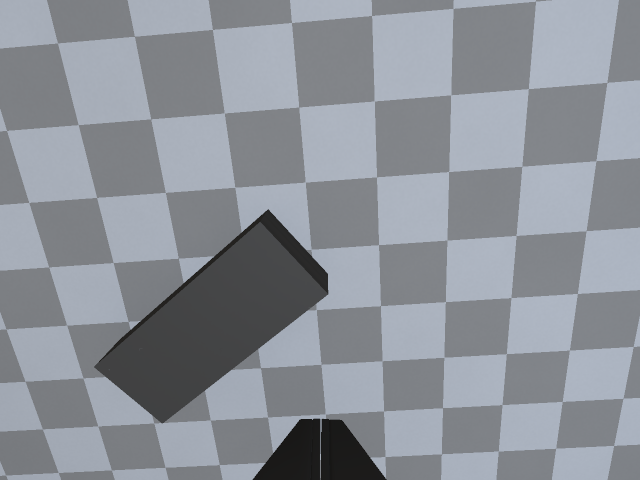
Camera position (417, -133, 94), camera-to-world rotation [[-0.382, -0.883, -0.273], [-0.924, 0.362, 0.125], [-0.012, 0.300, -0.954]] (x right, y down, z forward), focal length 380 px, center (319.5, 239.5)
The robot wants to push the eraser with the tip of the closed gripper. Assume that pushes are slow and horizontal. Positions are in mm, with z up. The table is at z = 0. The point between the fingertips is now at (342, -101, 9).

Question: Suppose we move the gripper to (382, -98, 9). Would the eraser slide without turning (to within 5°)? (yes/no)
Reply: no
